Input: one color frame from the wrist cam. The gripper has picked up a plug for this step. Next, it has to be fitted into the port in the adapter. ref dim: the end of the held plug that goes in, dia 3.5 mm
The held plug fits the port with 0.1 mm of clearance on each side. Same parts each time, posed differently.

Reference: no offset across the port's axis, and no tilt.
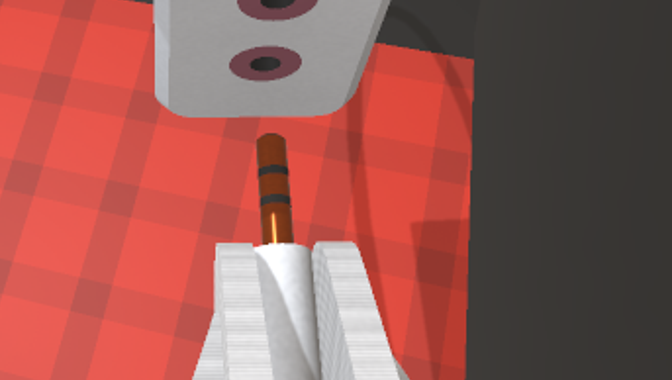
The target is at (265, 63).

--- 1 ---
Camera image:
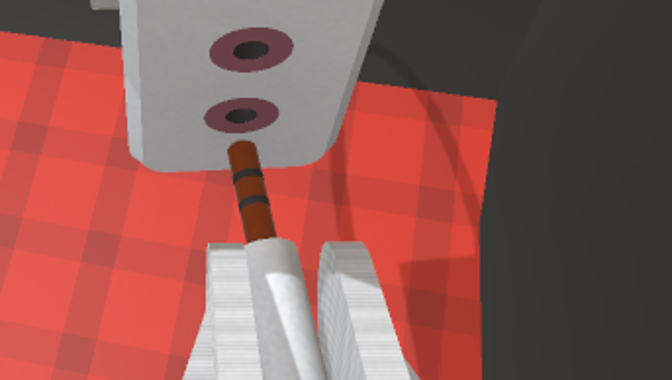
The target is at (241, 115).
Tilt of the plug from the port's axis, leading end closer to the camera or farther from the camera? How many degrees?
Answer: Farther, 5°

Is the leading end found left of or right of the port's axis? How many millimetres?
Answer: Left, 0.4 mm
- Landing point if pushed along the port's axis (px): (239, 128)

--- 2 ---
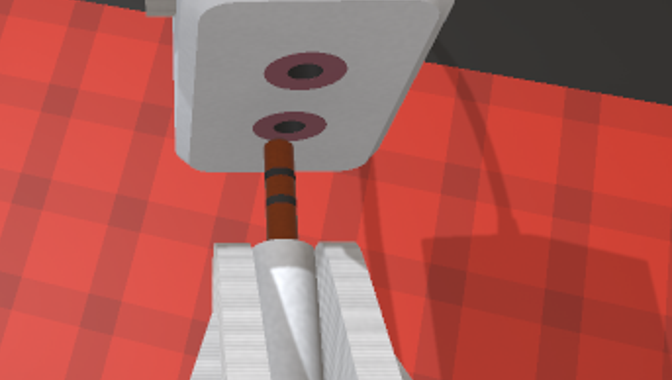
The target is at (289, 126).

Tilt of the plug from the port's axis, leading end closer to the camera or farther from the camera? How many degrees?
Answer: Farther, 8°

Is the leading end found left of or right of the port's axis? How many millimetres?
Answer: Left, 1.4 mm
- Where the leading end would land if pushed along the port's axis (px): (277, 127)

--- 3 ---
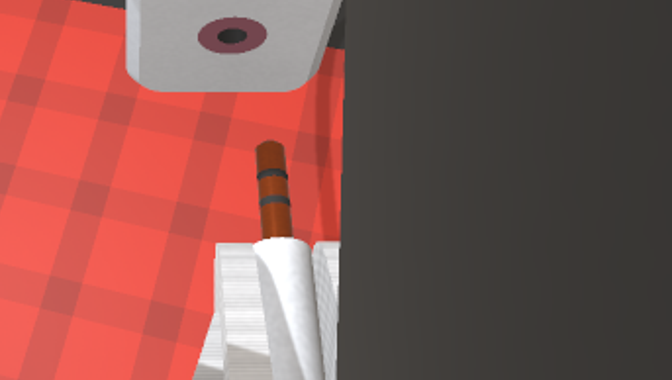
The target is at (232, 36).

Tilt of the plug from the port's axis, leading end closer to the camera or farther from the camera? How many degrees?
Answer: Farther, 7°

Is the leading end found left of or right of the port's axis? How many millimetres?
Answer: Right, 3.7 mm
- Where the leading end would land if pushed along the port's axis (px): (261, 36)

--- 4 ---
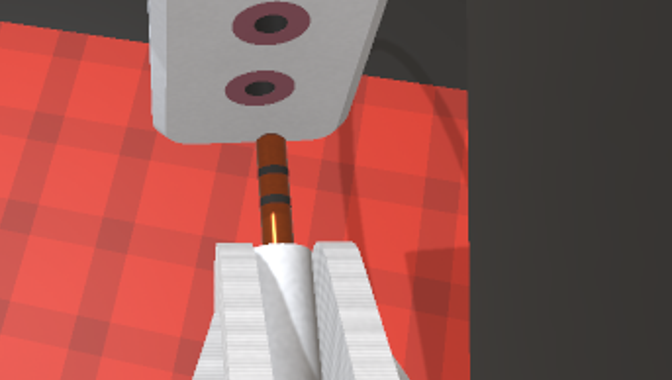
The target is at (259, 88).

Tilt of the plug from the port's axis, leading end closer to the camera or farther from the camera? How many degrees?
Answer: Closer, 2°

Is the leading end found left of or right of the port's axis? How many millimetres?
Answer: Right, 0.7 mm
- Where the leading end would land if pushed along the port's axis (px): (263, 72)

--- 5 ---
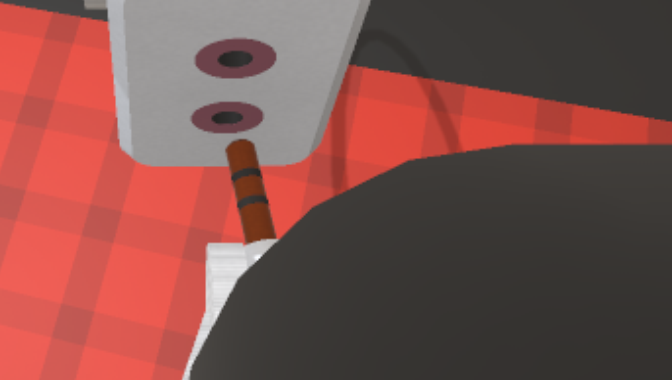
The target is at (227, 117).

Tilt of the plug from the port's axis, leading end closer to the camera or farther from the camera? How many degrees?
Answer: Farther, 6°

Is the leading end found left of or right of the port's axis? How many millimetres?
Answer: Right, 1.2 mm
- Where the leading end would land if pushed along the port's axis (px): (237, 116)

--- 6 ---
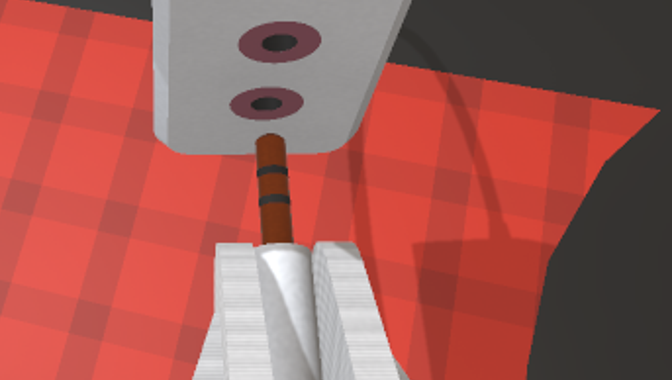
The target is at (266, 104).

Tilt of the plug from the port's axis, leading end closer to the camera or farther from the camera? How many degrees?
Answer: 0°

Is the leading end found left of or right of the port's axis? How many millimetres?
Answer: Right, 0.1 mm
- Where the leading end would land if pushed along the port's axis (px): (267, 103)

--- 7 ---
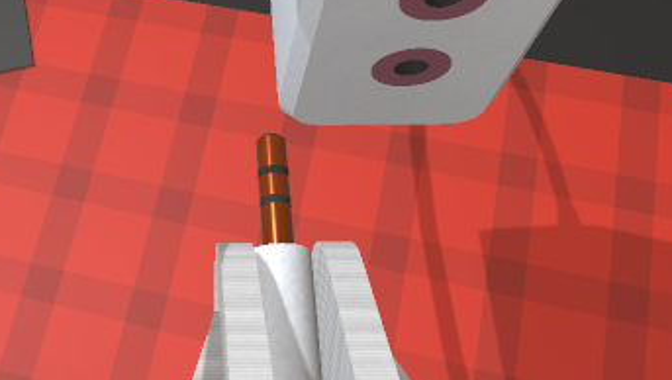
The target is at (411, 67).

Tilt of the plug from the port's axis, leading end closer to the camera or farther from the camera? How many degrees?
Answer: 0°

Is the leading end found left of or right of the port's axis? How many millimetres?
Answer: Left, 16.3 mm
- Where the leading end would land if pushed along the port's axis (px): (268, 101)
